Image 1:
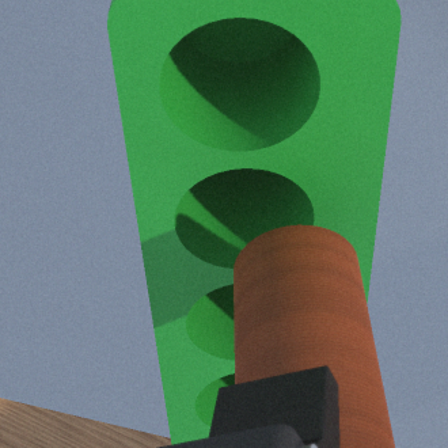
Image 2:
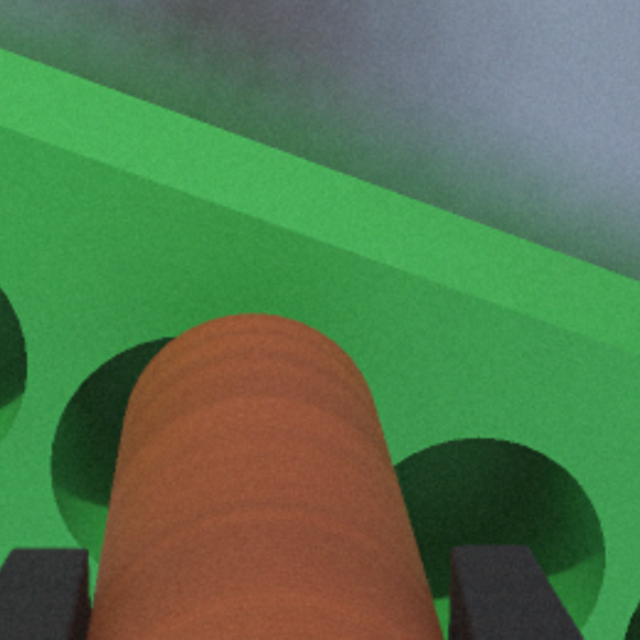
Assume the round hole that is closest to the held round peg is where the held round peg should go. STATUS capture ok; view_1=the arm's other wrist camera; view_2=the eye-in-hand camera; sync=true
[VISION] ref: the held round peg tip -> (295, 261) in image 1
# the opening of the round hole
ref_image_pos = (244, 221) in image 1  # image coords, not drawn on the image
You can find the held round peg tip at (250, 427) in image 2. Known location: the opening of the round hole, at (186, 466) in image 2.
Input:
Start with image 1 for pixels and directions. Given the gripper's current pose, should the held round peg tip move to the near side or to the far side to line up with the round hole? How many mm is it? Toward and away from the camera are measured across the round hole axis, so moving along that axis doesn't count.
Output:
near side, 3.5 mm
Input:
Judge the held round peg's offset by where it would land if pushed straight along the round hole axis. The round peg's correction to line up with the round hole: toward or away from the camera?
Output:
Toward
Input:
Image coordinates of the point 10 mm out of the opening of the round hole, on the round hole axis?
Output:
(246, 260)
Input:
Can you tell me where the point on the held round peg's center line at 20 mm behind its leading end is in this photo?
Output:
(305, 351)
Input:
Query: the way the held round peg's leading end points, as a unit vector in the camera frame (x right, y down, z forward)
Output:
[-0.10, -0.60, 0.80]
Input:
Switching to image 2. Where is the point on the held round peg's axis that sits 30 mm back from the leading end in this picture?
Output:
(261, 606)
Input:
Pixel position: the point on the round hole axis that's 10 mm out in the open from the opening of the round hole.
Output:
(184, 515)
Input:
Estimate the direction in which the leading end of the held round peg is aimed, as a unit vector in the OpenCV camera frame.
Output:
[-0.04, -0.13, 0.99]
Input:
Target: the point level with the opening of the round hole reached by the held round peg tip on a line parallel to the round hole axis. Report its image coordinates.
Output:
(248, 392)
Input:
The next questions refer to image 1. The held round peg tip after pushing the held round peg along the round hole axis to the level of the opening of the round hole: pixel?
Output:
(292, 230)
